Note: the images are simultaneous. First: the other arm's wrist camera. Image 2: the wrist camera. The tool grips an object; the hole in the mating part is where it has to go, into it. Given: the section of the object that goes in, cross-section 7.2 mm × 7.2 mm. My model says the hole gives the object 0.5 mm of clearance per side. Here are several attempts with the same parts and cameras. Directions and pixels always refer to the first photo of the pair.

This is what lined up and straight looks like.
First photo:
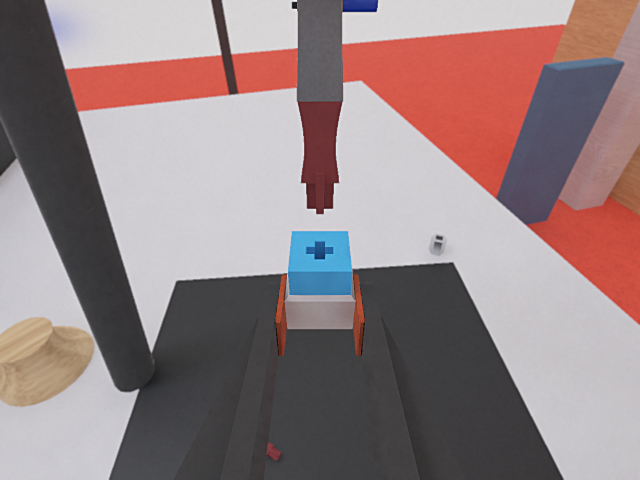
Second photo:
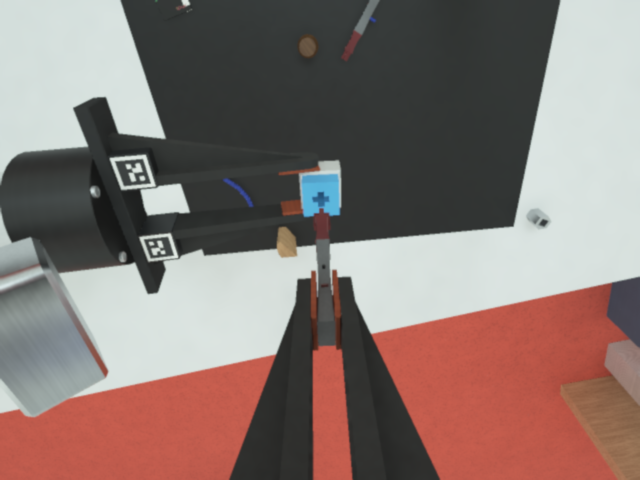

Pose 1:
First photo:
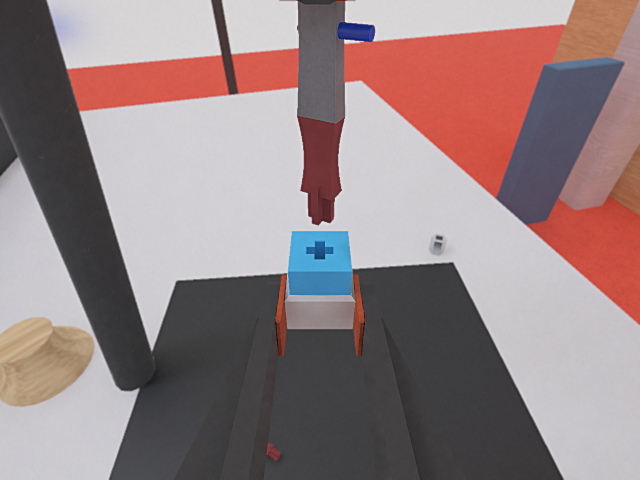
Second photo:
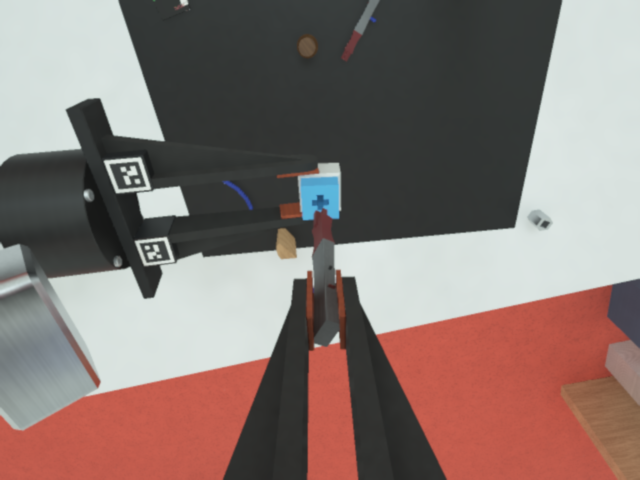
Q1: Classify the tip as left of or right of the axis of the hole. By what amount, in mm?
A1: 0.3 mm right

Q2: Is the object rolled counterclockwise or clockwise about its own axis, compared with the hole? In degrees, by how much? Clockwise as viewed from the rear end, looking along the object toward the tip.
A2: 28° clockwise
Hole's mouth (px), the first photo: (319, 249)
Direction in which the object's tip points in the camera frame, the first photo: [0.00, 0.76, 0.65]

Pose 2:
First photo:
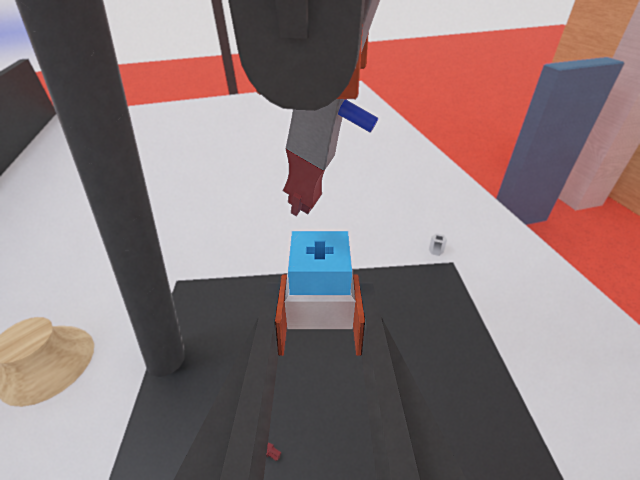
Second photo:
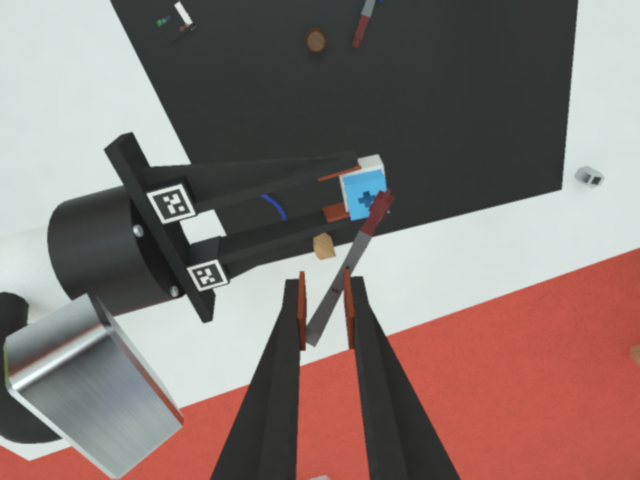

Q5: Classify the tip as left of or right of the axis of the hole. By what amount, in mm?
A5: 5.8 mm left

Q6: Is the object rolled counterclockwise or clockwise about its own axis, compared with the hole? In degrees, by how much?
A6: 28° clockwise
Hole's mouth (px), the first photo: (319, 249)
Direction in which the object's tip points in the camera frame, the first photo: [-0.14, 0.33, 0.93]

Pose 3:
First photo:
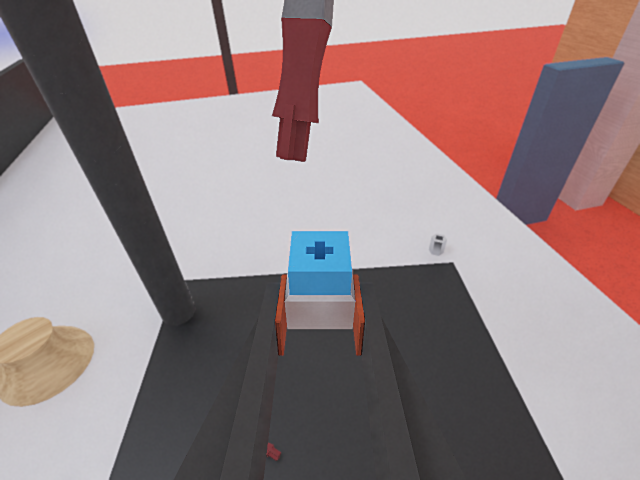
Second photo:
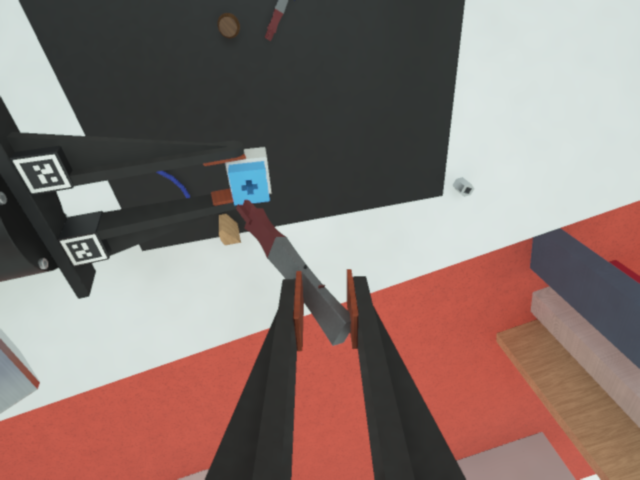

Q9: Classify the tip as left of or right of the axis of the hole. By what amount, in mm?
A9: 7.1 mm left

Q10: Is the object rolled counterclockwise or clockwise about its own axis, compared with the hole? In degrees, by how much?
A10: 25° clockwise
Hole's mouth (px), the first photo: (319, 249)
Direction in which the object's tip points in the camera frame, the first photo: [-0.14, 0.94, 0.30]

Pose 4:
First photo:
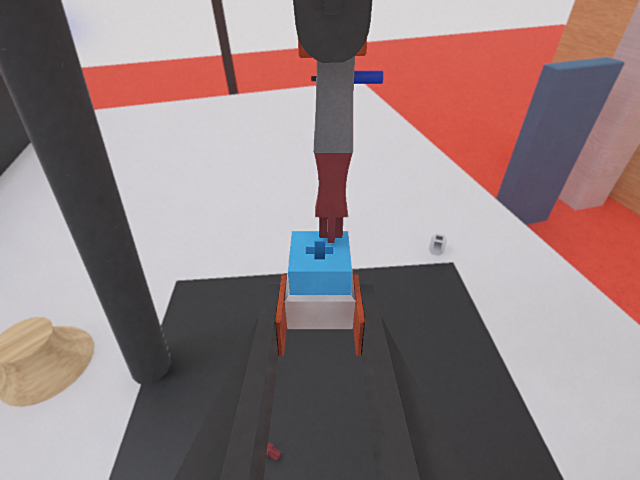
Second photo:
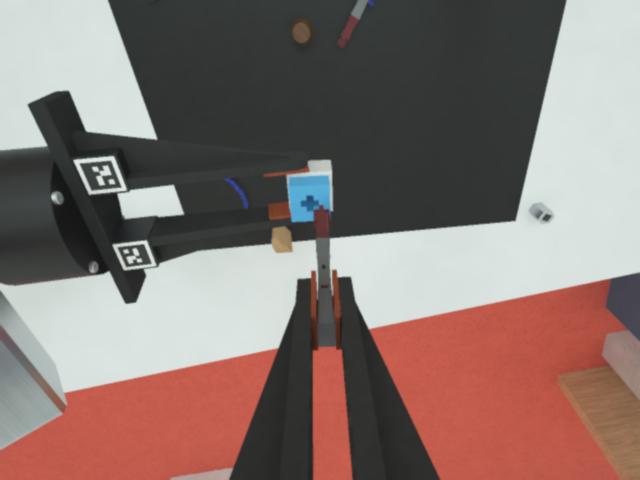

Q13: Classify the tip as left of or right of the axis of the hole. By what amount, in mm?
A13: 3.2 mm right

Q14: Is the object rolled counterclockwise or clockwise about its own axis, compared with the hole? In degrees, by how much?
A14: 0°
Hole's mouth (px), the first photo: (319, 249)
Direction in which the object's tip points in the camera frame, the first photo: [0.00, 0.76, 0.65]

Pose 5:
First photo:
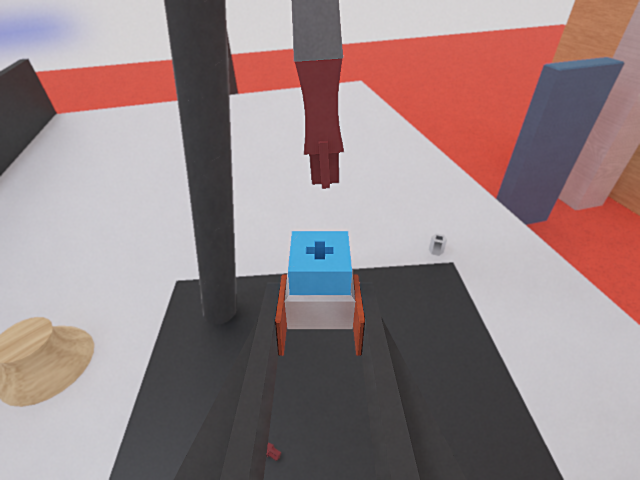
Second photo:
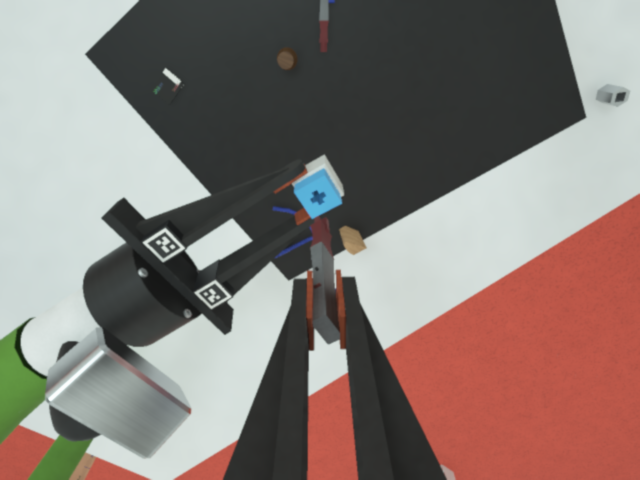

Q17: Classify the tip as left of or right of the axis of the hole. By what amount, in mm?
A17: 1.4 mm right

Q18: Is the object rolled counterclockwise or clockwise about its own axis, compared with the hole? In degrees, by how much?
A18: 1° counterclockwise
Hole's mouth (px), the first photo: (319, 249)
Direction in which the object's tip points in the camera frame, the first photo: [0.06, 0.79, 0.61]
